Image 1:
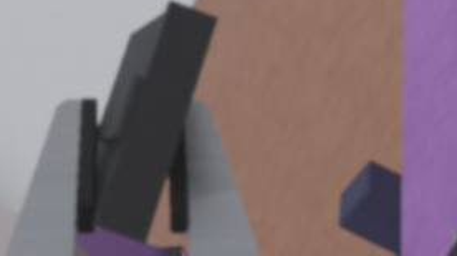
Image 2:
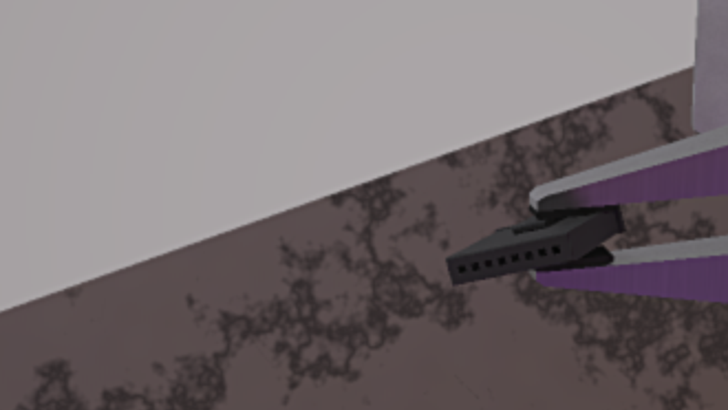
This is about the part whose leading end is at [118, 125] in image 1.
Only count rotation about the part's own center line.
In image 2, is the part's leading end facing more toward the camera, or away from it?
toward
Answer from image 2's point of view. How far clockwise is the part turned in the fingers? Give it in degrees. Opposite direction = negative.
-19
